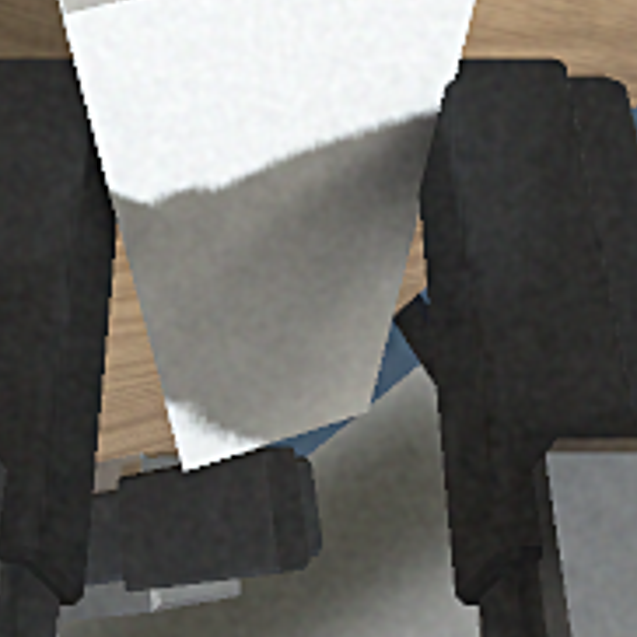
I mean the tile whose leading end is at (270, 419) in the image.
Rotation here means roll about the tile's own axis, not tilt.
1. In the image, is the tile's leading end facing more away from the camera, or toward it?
Away
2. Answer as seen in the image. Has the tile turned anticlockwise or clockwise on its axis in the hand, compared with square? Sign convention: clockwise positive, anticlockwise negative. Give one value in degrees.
-17
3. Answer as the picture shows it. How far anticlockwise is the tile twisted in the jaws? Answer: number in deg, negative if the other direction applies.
17
